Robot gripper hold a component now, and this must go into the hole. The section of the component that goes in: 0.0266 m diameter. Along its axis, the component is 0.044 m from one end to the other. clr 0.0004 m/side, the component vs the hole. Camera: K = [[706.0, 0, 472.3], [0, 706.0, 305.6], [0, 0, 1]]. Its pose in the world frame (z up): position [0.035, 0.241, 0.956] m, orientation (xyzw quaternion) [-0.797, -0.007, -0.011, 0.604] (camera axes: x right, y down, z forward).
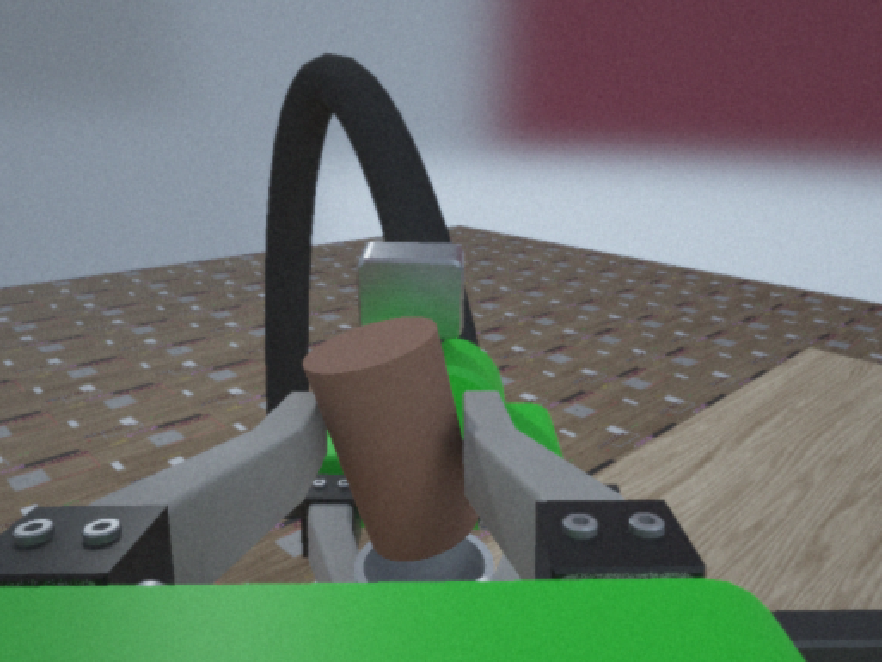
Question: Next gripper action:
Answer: Swing the component's rear end 15.1° to the right, pivoting on its leading end. Then slide it straight in.
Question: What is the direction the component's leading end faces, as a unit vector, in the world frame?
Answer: [0.26, 0.03, -0.97]
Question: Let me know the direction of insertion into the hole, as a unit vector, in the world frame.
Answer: [0.00, 0.00, -1.00]
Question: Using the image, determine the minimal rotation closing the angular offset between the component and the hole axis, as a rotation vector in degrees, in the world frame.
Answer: [-1, 15, 0]
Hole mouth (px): [424, 563]
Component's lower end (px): [425, 524]
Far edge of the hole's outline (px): [425, 528]
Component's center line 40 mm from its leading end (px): [375, 361]
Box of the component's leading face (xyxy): [371, 492, 478, 561]
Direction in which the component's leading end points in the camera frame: [0.23, 0.93, 0.29]
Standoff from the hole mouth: 10 mm
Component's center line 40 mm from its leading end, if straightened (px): [426, 355]
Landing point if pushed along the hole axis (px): [424, 563]
